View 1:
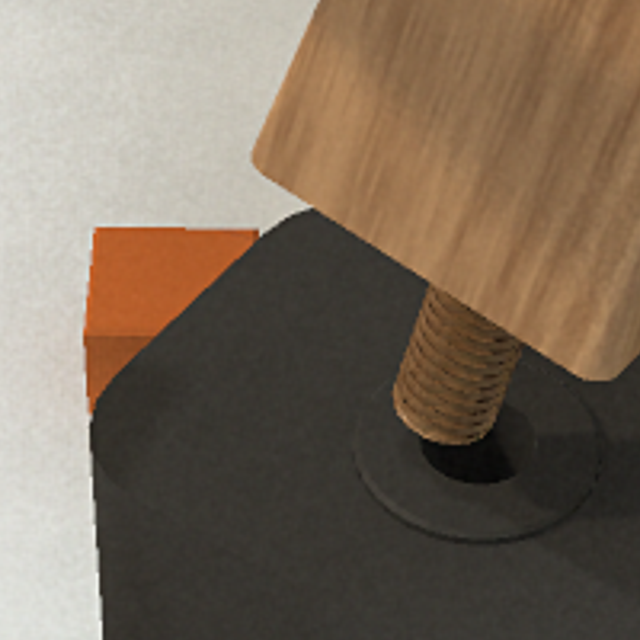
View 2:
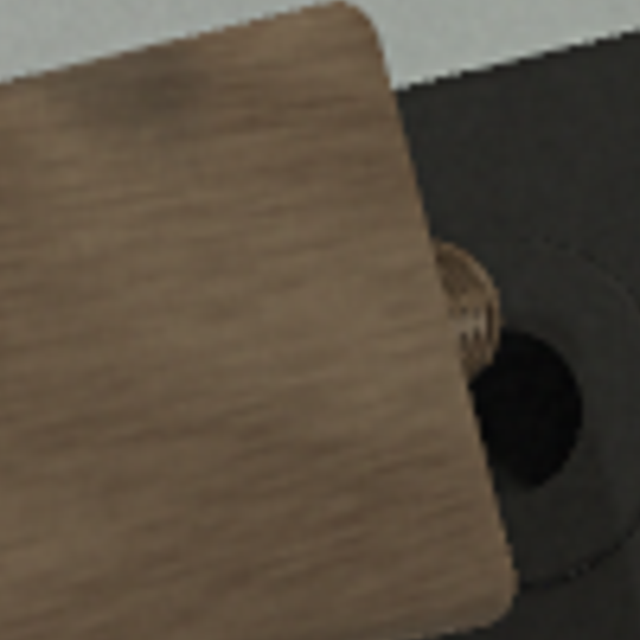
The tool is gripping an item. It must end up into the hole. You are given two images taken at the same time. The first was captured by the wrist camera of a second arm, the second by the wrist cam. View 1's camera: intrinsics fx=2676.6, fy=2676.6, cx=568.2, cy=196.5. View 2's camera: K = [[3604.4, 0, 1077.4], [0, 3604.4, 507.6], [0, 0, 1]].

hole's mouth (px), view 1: (478,440)
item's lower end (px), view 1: (443,407)
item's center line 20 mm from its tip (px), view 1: (515,210)
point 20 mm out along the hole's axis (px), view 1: (493,252)
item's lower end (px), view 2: (437,314)
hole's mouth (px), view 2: (503,412)
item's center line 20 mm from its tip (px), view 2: (224,361)
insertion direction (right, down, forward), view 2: [0.22, 0.00, 0.98]
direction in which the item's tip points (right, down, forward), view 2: [0.34, -0.16, 0.93]
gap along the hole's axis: 7.8 mm
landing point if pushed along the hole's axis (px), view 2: (493,321)
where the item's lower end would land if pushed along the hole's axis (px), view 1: (438,477)
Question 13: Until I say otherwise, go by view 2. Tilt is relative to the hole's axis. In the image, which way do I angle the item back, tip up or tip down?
Tip down
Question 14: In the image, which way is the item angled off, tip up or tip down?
Tip up
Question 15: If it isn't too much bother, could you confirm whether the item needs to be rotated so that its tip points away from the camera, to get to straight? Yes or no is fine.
Yes
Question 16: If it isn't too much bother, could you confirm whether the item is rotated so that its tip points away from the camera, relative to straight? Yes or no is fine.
No
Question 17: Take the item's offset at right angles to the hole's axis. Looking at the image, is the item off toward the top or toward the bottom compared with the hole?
It's off toward the top of the image.
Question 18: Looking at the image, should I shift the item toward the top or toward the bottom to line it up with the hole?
Shift it toward the bottom of the image.
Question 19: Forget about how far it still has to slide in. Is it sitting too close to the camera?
No
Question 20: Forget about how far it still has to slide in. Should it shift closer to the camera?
Yes
